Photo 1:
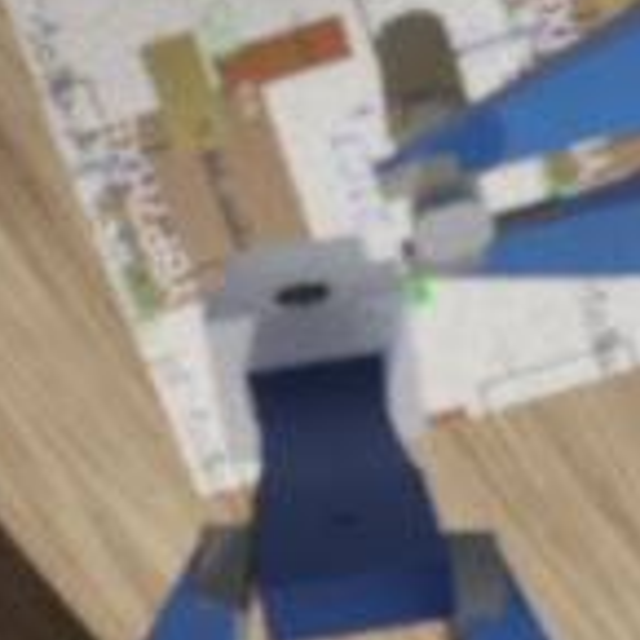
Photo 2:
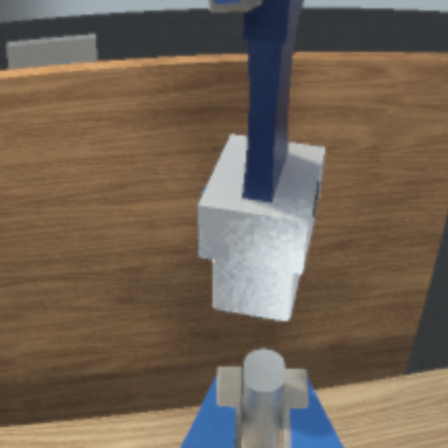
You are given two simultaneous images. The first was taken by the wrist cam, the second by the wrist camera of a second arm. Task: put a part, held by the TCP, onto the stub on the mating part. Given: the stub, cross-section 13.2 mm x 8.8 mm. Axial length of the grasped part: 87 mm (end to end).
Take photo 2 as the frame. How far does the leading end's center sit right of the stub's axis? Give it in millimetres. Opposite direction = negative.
-2.1
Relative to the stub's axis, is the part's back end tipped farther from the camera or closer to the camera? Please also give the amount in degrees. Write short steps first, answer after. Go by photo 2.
If it were straight, the part would be seen about 52° from end-on
It's seen about 47° from end-on
Its back end leans 52 - 47 = 5° closer to the camera, so its leading end points farther from the camera
=> closer, 5°
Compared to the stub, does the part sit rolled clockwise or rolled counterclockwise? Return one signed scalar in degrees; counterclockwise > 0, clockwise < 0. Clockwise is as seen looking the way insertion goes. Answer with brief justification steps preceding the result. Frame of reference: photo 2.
Across its leading end, its midline runs from [223, 277] to [296, 289]
Matched to the stub, that would run from [222, 282] to [297, 284]
So it's rolled about 11° clockwise
=> -11
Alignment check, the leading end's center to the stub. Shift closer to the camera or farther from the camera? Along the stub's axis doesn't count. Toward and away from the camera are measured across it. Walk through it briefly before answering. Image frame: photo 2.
Photo 2: leading end at [259, 283], stub at [264, 370]
Photo 1: leading end at [301, 295], stub at [452, 232]
Let g be the gap along the axis, d the offset away from photo 2's camera, and s the offset to the right in photo 2
s ≈ -2.1 mm
In photo 2 it looks 20.9 mm out along the axis: 0.7 g + 0.71 d + 0.01 s = 20.9
In photo 1 it looks -25.4 mm across the axis (right is positive): -1.0 d - 0.06 s = -25.4
Solving: g = 4.0 mm, d = 25.5 mm
=> closer
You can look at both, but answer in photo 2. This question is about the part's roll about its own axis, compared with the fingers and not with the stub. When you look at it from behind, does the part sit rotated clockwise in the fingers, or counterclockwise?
counterclockwise
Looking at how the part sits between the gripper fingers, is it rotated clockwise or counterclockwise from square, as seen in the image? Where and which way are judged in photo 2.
Counterclockwise
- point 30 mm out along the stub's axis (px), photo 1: [468, 309]
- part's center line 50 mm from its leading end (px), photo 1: [328, 442]
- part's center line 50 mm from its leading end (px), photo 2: [270, 98]
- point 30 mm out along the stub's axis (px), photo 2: [271, 258]
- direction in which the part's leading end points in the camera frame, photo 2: [-0.06, 0.75, 0.66]
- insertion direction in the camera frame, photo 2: [-0.06, 0.80, 0.59]
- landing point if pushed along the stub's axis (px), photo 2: [259, 295]
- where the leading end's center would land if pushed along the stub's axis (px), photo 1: [302, 285]
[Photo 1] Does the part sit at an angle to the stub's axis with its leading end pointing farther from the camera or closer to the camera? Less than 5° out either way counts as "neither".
neither
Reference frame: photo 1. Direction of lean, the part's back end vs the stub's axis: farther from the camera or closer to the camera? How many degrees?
closer, 1°
